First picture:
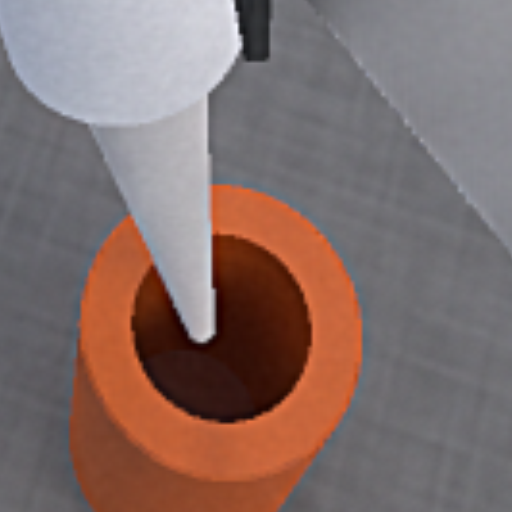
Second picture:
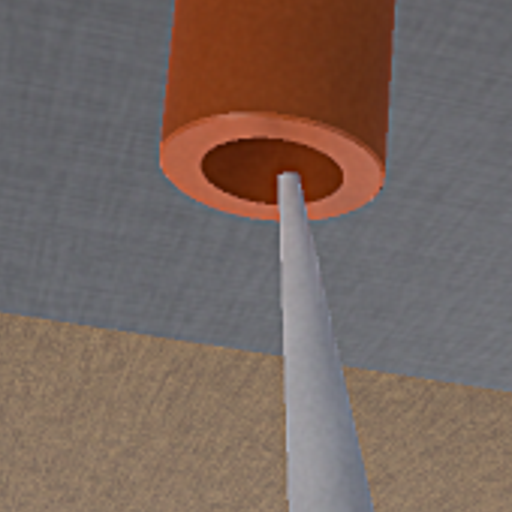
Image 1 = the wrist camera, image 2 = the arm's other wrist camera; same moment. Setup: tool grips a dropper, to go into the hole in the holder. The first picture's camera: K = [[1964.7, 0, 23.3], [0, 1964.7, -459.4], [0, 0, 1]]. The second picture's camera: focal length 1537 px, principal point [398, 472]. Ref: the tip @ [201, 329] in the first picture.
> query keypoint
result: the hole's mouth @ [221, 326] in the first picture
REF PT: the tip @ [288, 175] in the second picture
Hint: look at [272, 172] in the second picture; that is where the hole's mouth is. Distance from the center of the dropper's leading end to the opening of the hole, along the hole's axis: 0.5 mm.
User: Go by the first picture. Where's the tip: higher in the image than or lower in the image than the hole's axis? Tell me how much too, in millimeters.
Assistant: lower, 0.4 mm
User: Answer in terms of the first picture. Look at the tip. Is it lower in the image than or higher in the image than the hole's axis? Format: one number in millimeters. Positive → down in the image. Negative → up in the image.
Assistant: 0.4
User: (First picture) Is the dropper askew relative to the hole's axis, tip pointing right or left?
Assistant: right
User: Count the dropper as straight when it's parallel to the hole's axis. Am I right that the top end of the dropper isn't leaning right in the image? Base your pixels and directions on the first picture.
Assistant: Yes
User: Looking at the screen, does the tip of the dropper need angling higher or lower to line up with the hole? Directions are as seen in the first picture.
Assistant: Higher
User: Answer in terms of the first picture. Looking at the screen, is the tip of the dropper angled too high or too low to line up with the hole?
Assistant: Too low
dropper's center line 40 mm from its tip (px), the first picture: [142, 89]
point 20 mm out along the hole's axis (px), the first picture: [241, 269]
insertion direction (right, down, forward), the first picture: [0.00, 0.56, 0.83]
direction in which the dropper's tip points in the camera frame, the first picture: [0.17, 0.73, 0.67]
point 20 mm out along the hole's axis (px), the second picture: [258, 338]
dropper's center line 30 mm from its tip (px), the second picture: [321, 439]
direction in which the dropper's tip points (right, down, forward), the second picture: [-0.13, -0.99, 0.06]
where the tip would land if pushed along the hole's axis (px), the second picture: [288, 171]
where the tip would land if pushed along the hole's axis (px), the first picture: [200, 330]
